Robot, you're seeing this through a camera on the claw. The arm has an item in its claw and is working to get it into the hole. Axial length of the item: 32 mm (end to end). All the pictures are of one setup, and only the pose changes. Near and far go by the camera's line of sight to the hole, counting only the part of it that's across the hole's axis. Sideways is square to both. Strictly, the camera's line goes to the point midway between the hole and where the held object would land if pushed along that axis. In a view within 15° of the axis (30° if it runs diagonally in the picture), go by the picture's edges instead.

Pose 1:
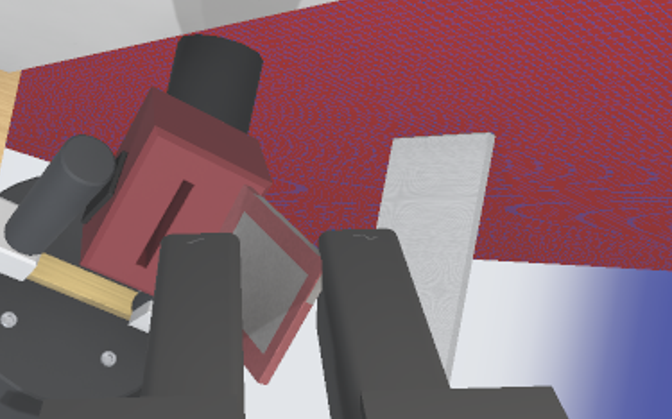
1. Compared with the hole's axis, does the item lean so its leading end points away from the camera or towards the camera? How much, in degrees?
towards, 4°
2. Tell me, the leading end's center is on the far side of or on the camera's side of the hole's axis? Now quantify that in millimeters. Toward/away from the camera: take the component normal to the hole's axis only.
camera's side, 16.0 mm
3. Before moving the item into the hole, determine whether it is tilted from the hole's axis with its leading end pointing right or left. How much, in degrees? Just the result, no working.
left, 18°
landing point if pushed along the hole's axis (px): (203, 156)

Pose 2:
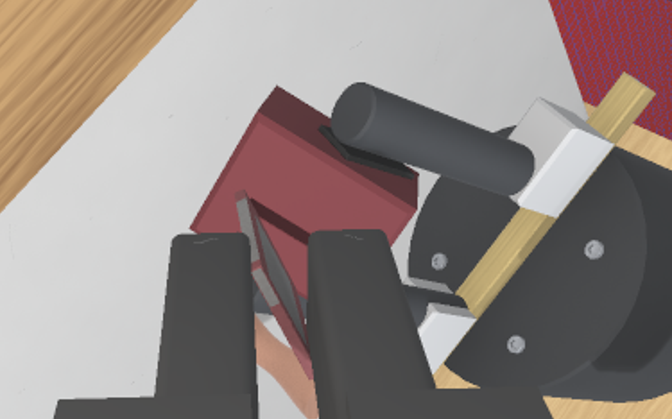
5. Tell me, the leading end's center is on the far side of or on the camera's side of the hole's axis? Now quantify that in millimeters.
camera's side, 4.9 mm
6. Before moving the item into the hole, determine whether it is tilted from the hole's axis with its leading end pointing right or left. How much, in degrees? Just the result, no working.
left, 16°
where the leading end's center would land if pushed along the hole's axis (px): (282, 204)

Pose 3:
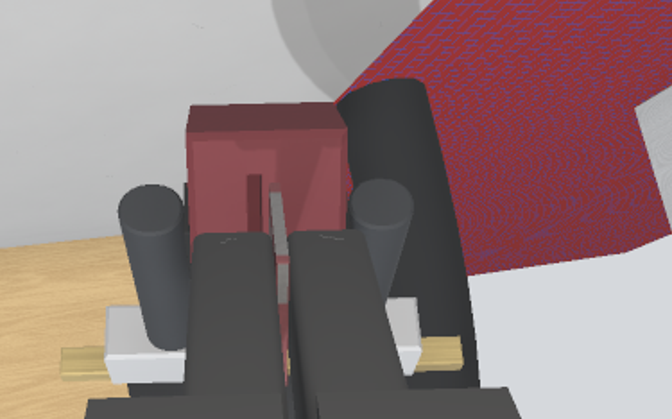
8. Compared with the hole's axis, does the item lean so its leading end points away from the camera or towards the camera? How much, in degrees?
towards, 8°
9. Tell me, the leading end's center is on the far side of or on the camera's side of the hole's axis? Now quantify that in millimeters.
camera's side, 0.1 mm
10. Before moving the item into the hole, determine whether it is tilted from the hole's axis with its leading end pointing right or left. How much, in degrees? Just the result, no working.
right, 1°
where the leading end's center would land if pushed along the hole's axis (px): (272, 233)
